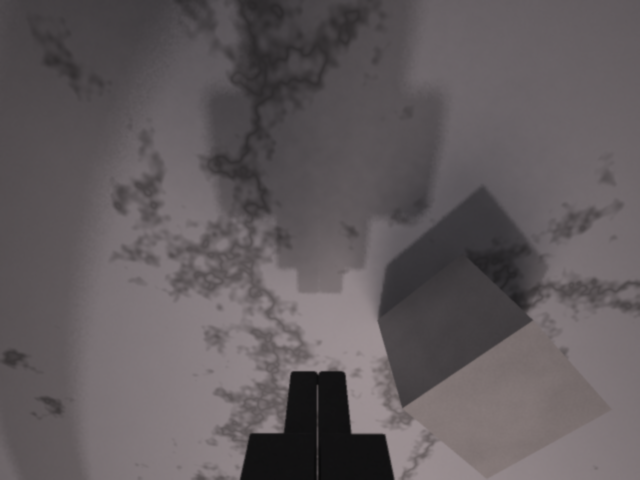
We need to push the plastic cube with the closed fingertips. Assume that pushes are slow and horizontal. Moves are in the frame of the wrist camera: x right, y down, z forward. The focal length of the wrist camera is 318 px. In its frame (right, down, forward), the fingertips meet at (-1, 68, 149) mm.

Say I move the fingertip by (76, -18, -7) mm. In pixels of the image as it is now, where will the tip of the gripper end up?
(488, 350)

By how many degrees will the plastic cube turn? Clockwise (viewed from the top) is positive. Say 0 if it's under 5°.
26

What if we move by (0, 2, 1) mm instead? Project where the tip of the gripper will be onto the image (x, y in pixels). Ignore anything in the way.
(317, 387)

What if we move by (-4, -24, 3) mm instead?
(310, 332)

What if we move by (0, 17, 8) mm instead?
(318, 412)
